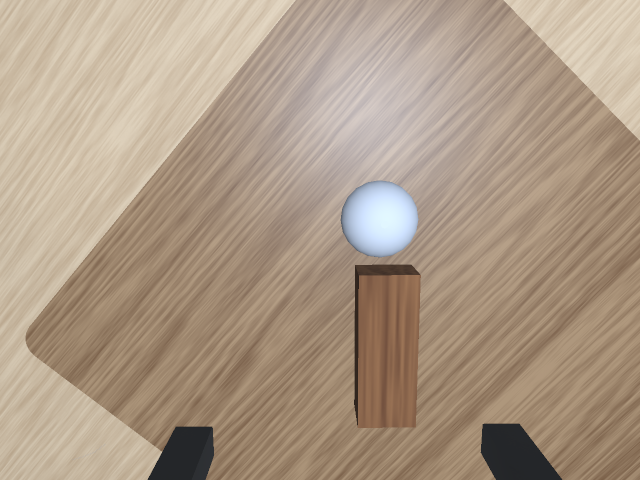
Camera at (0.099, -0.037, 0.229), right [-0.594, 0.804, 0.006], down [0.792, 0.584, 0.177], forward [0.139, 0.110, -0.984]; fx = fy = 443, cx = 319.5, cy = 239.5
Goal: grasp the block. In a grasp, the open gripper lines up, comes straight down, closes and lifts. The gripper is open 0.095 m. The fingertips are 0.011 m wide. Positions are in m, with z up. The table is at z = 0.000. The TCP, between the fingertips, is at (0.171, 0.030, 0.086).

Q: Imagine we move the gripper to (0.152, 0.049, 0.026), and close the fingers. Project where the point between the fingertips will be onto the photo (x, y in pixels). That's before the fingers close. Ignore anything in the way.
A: (393, 353)

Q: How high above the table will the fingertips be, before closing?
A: 0.026 m

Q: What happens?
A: The fingers miss it, and close on air.
